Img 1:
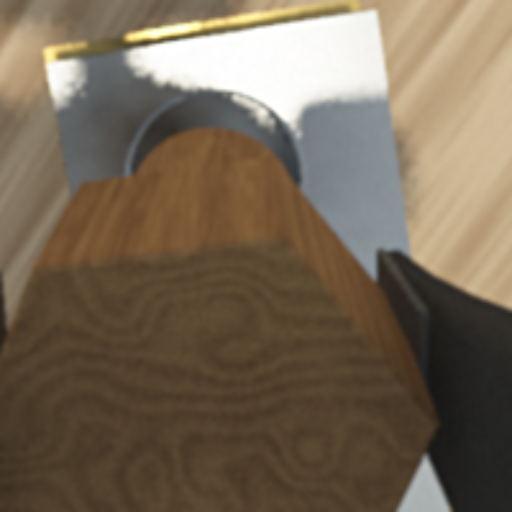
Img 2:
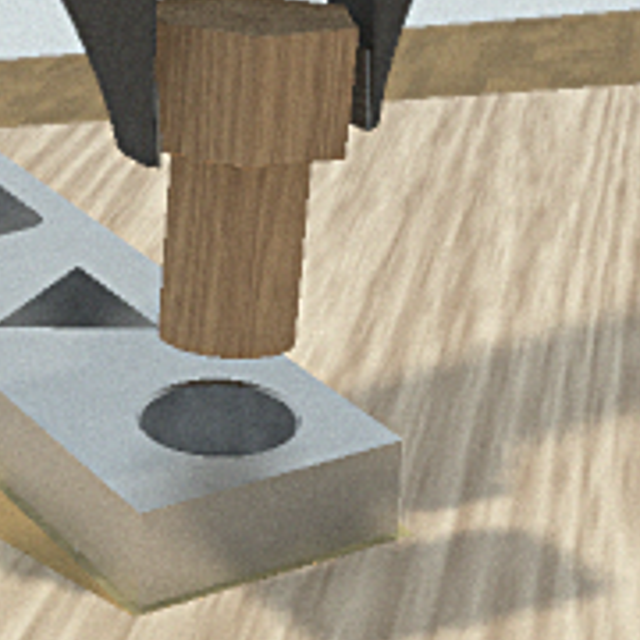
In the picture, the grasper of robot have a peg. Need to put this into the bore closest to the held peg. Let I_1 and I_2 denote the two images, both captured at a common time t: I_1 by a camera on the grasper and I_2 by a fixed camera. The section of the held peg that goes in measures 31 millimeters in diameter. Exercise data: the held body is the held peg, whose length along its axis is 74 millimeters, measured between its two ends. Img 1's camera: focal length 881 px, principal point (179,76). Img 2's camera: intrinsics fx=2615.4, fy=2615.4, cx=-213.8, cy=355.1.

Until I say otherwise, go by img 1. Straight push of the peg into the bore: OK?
No. Tilt the peg's back end 6° right and 7° toward the top of the picture, pivoting on its tip. Shift the peg 2.4 mm right and 2.0 mm toward the top of the picture. Then slide it straight in.

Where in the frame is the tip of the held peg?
(212,209)

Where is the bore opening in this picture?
(216,179)

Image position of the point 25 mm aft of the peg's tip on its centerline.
(207,262)

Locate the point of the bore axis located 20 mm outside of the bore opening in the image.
(225,199)

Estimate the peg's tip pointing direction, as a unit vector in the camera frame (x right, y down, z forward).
[0.07, -0.18, 0.98]

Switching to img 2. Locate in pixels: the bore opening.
(218,416)

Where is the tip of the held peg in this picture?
(226,337)

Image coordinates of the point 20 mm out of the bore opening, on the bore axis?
(220,339)

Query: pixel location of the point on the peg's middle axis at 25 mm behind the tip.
(234,231)

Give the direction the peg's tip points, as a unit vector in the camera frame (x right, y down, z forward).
[-0.02, 0.95, 0.32]

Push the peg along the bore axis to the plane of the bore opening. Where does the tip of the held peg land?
(224,411)

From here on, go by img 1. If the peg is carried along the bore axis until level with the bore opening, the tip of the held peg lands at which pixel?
(204,189)

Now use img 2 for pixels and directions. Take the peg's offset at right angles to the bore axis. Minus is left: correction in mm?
-1.4 mm

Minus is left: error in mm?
1.4 mm
